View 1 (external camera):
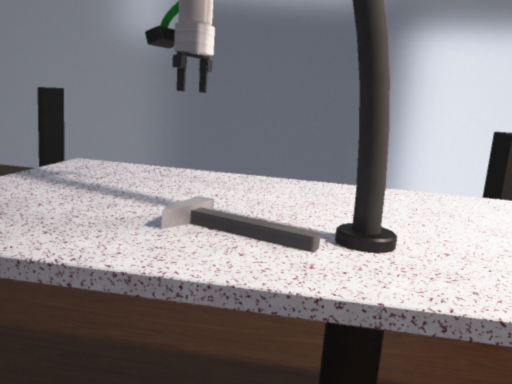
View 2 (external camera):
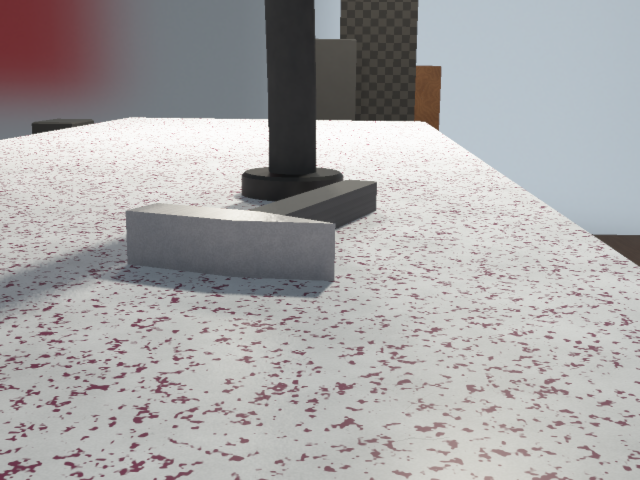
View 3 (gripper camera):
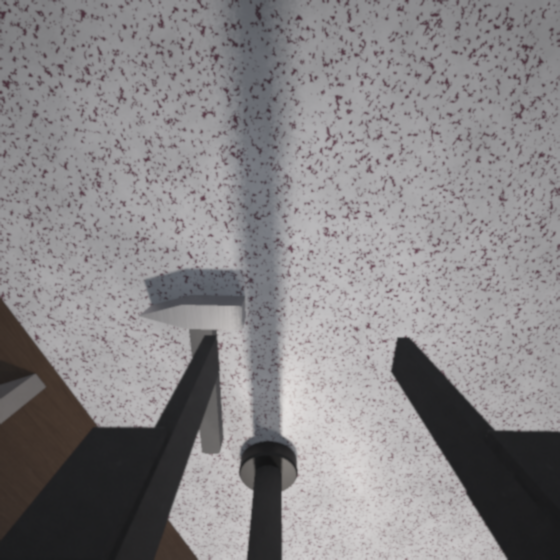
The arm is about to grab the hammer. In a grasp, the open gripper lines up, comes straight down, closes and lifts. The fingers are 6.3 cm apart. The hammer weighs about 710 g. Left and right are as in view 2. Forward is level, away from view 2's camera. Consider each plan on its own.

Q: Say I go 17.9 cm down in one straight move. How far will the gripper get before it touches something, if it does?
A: All the way

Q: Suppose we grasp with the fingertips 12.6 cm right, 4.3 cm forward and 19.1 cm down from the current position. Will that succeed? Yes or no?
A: No

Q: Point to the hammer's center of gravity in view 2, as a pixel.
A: [227, 236]

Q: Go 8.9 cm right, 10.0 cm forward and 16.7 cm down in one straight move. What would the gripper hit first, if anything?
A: Nothing
